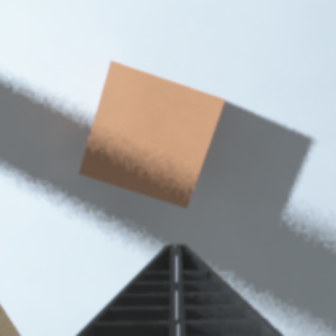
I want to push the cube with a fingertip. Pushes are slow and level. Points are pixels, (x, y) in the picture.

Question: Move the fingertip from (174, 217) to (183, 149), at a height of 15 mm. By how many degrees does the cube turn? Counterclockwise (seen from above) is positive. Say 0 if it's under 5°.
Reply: 26

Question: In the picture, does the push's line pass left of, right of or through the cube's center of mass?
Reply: Right of it

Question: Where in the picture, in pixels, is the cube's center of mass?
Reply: (152, 131)

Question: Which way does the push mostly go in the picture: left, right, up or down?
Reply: up
